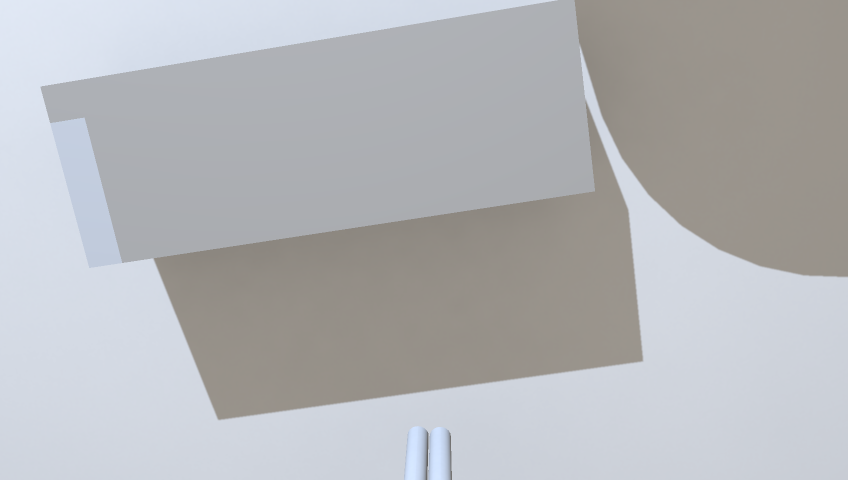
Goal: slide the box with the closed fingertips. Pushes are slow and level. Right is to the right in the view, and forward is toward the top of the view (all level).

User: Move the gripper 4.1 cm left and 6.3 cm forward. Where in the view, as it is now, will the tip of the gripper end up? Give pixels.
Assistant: (180, 126)

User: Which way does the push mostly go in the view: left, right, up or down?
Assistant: up

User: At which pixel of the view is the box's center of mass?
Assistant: (330, 133)

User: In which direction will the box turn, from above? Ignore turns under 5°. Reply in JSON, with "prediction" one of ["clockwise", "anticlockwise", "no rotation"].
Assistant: {"prediction": "clockwise"}

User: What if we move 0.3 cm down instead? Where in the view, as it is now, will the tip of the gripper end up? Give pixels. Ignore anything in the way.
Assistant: (428, 462)

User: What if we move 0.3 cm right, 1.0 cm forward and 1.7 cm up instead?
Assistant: (443, 470)
